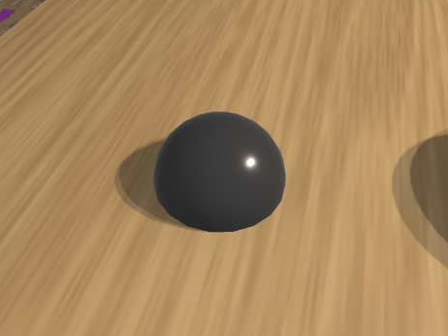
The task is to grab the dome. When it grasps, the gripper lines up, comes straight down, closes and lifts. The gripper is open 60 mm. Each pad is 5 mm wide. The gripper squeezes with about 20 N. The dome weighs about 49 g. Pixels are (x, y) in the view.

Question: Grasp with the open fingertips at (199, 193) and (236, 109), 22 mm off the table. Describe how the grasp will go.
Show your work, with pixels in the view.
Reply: Way in: clear.
The fingers overlap it by 12 mm from their tips.
They meet a corner or a slope.
That's too steep for friction to hold.
Answer: It slips out of the fingers as they lift.
